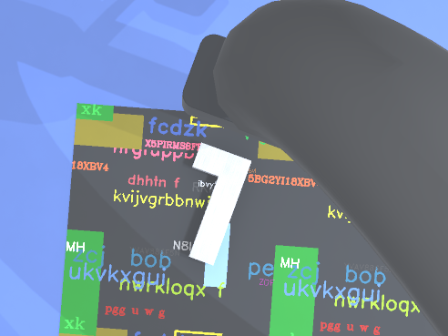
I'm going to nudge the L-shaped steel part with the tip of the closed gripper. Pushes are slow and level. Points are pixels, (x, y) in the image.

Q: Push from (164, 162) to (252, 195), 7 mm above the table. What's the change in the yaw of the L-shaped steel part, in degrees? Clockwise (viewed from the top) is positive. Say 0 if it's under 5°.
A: 39
